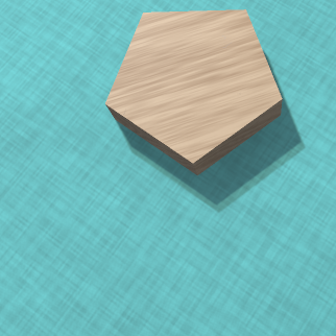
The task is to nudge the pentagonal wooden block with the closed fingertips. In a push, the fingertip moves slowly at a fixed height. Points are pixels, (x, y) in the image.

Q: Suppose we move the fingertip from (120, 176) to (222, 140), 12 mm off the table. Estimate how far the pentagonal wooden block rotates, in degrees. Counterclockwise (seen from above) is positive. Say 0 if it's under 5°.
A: 31
